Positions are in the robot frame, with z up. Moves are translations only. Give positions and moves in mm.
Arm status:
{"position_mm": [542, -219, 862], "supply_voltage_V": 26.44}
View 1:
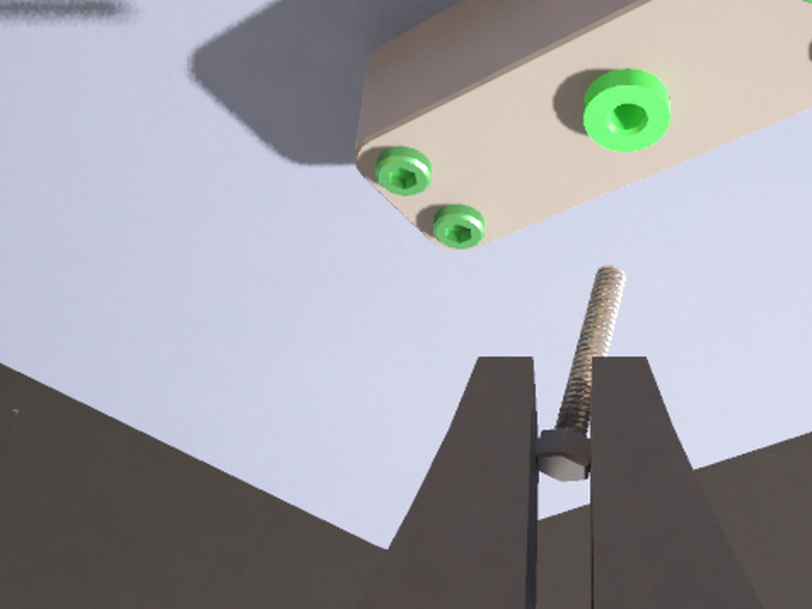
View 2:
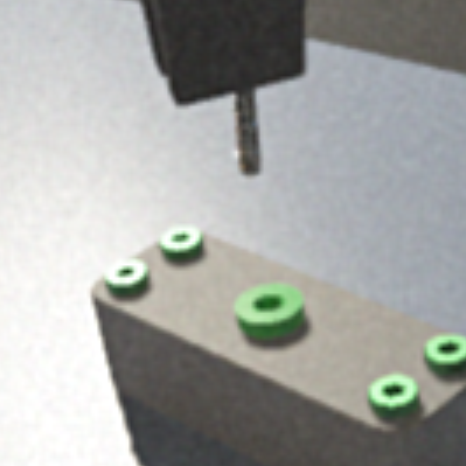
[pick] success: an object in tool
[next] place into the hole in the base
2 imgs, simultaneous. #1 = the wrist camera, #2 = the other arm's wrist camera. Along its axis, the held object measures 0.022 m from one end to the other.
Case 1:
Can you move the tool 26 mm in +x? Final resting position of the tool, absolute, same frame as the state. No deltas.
[568, -219, 862]
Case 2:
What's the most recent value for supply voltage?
26.44 V
